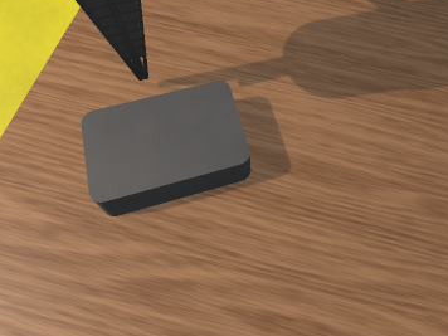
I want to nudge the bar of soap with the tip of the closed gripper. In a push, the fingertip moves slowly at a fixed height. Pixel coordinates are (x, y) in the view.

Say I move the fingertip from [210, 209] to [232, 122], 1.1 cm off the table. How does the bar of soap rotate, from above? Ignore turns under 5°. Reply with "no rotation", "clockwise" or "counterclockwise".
counterclockwise
